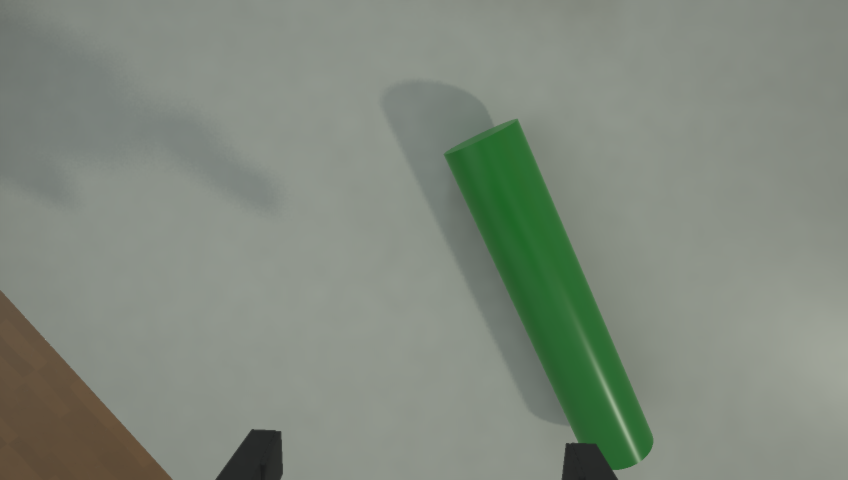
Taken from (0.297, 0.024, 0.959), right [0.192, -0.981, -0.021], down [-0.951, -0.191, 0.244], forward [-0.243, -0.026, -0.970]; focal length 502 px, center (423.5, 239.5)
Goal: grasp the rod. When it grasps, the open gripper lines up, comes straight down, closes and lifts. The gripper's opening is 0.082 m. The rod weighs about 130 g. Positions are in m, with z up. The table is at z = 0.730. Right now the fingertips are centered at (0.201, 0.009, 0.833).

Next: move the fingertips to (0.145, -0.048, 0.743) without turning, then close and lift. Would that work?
No.
